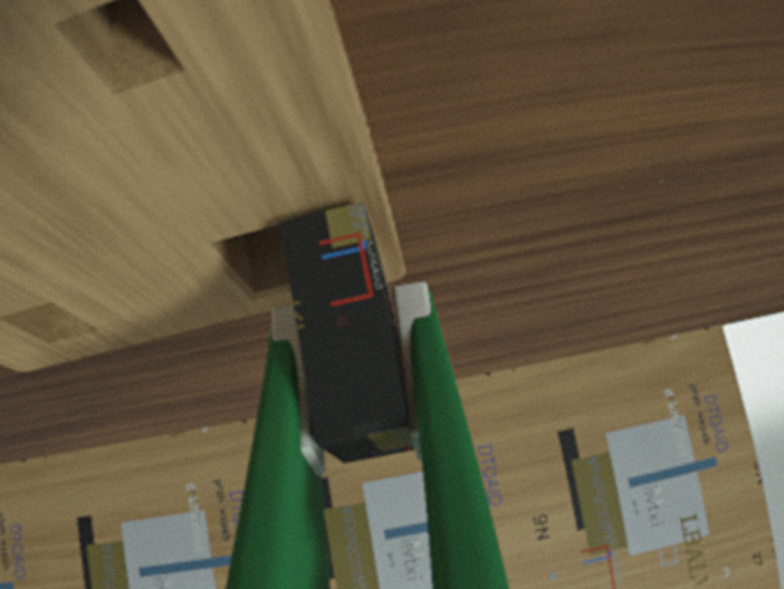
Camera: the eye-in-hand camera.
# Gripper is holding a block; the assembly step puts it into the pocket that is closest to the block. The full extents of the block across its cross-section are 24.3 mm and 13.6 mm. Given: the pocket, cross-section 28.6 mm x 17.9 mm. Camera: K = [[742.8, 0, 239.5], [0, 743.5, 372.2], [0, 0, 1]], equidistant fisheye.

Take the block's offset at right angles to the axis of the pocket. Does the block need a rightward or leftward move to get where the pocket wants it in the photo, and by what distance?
Leftward, 10.3 mm
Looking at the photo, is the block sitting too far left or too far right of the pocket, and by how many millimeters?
Too far right, 10.3 mm
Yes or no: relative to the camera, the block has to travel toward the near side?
No
